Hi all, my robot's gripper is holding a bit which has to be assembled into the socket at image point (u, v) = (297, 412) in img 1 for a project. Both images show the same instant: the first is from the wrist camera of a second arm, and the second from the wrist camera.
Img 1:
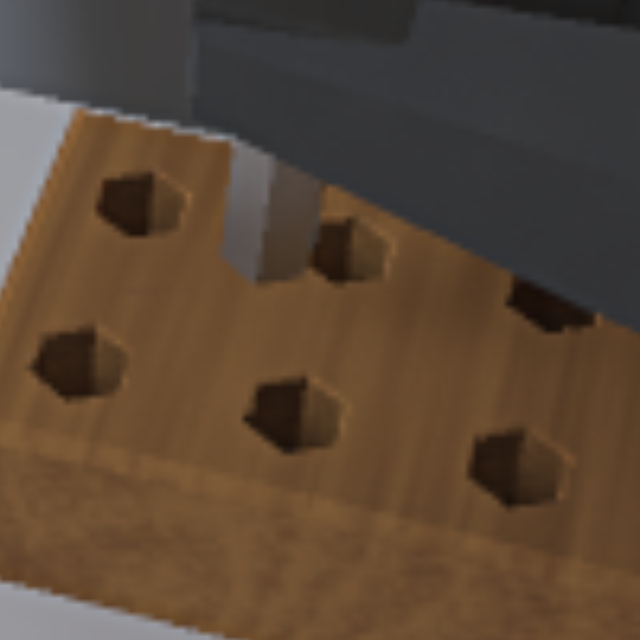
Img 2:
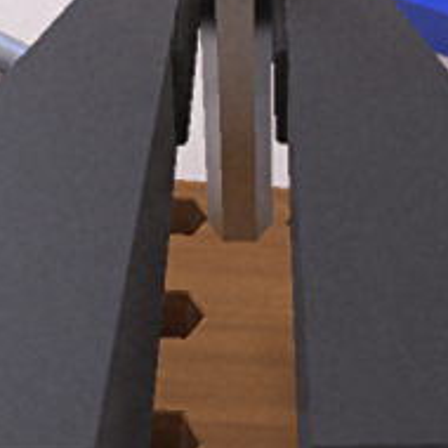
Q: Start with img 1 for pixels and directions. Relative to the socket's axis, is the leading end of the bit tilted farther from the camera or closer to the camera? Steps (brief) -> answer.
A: Leading end at [268, 251]
10 mm back along its center line: [278, 181]
If it were straight, that would be at [280, 170]
The difference has a component of 10.0 px closer to the camera
At about 8.19 px/mm, that's 10.0 / 8.19 = 1.2 mm
Its tail end leans asin(1.2 / 10) = 7° that way, so its leading end points farther from the camera
Answer: Farther
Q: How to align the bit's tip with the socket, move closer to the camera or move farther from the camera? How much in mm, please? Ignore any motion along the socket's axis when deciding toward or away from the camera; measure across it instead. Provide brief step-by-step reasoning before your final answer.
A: Img 1: leading end at [268, 251], socket at [297, 412]
Img 2: leading end at [240, 225], socket at [170, 313]
Let g be the gap along the axis, d the offset away from img 1's camera, and s the offset to the right in img 1
s ≈ -4.8 mm
In img 1 it looks 13.7 mm out along the axis: 0.65 g + 0.76 d + 0.01 s = 13.7
In img 2 it looks 8.2 mm across the axis (right is positive): 0.99 d + 0.12 s = 8.2
Solving: g = 10.8 mm, d = 8.9 mm
Answer: Closer, 8.9 mm
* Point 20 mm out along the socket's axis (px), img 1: [323, 259]
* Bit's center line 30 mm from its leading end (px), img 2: [236, 33]
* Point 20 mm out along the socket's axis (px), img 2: [182, 193]
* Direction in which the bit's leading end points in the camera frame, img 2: [0.00, 0.90, 0.44]
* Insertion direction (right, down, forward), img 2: [-0.12, 0.90, 0.42]
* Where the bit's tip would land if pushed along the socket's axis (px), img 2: [232, 286]
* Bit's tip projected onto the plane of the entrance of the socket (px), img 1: [256, 332]
